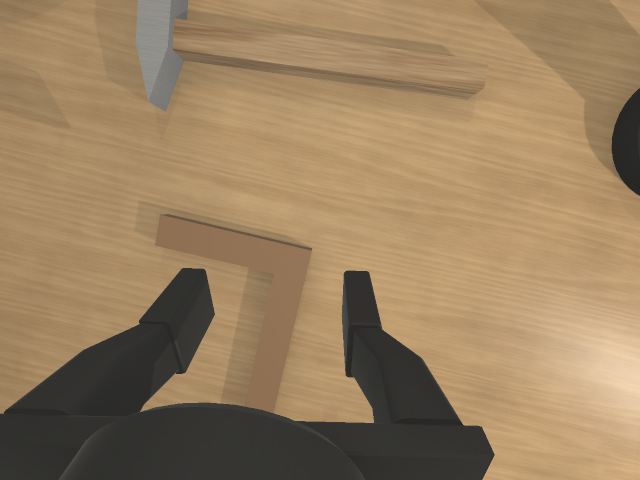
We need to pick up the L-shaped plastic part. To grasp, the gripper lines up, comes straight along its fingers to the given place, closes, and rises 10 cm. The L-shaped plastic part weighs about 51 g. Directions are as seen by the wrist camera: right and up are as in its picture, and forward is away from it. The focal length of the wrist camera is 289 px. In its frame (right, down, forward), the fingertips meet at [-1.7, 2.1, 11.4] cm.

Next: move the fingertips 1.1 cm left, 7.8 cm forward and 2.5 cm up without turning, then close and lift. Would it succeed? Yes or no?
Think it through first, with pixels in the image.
Open fingertips: [238, 234] and [316, 235]
Their height above the table: 2.1 cm
Way in: clear.
Between the pads: nothing. They close 0.7 cm short of it.
Answer: No

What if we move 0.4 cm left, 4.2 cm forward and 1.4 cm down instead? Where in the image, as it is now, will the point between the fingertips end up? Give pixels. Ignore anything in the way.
[280, 304]

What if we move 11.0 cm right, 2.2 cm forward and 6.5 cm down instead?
[517, 422]

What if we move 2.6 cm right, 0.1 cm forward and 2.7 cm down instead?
[342, 361]

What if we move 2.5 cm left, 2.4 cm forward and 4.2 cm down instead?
[231, 371]

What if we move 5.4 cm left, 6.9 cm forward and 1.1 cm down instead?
[208, 291]

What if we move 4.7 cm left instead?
[157, 293]

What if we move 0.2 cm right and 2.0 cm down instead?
[281, 344]

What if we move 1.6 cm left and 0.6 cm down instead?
[234, 309]
